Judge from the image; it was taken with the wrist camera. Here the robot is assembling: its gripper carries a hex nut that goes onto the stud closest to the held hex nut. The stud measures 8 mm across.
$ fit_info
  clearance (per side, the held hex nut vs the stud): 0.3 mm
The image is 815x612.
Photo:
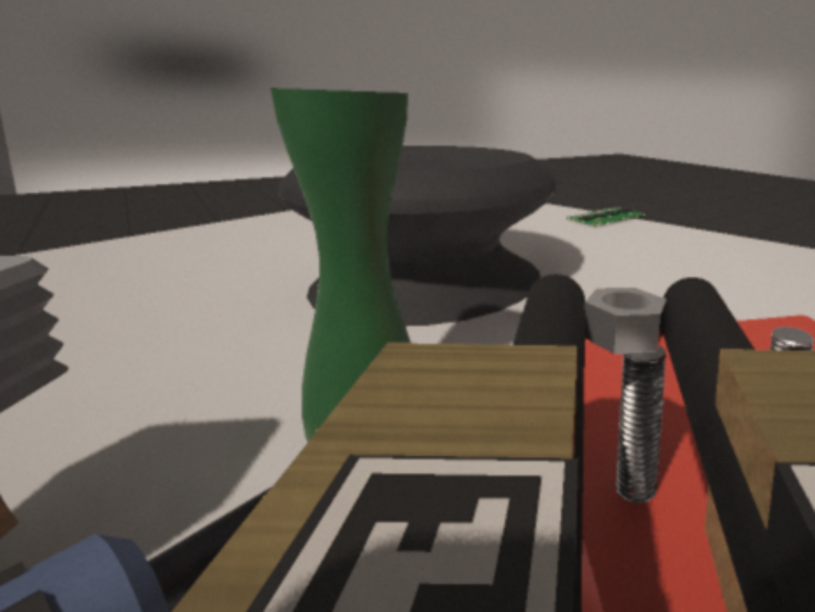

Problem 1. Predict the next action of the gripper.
Tilt the hex nut's top 2° to the near side, pivoting on its lower end. Move the hex nut 3.9 mm right and 2.1 mm to the far side. Then slide it straight on.
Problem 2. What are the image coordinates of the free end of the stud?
(644, 349)
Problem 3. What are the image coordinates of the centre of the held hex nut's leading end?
(623, 337)
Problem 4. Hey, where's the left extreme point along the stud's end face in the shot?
(623, 347)
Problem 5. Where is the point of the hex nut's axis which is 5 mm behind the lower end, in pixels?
(625, 310)
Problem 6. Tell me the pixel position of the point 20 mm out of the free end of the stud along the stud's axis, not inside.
(651, 242)
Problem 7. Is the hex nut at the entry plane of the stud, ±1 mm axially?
no
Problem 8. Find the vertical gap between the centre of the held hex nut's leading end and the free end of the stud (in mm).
3.1
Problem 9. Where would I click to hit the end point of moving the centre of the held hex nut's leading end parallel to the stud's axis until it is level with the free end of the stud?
(622, 353)
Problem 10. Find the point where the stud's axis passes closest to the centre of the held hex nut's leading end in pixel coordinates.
(645, 333)
